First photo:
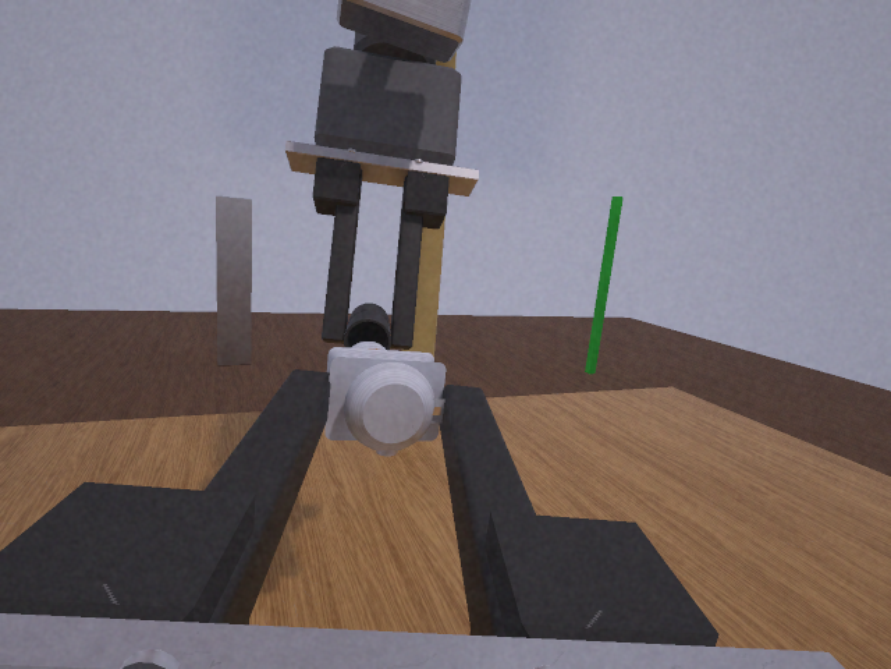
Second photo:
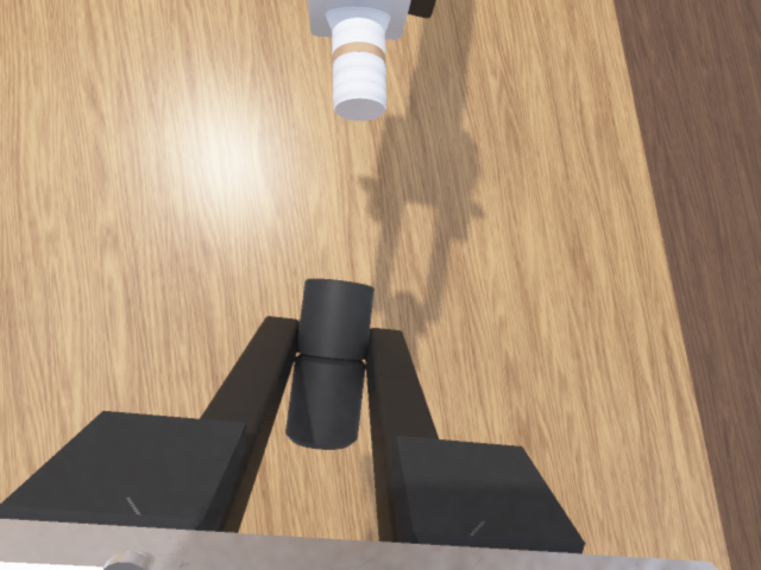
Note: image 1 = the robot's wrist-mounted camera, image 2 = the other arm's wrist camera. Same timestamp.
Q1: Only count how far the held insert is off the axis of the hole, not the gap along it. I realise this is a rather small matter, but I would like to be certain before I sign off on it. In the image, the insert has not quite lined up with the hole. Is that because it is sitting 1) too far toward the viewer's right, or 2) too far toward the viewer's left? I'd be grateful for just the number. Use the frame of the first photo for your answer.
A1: 1

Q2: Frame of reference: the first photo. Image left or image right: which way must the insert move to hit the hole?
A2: Image left

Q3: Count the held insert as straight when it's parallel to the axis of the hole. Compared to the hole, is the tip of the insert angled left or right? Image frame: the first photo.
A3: Left.

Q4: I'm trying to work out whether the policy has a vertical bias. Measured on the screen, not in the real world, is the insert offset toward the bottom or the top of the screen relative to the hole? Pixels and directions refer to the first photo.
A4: Top

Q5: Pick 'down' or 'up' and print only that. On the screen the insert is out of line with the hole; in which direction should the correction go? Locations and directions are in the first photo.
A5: down

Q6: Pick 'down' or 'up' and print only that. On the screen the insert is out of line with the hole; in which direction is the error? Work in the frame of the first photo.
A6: up

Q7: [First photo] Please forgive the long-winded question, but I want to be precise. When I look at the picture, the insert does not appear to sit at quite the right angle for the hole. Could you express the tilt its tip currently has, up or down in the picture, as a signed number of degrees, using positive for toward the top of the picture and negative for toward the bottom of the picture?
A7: -2°

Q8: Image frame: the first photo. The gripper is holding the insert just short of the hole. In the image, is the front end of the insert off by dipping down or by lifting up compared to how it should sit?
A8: down
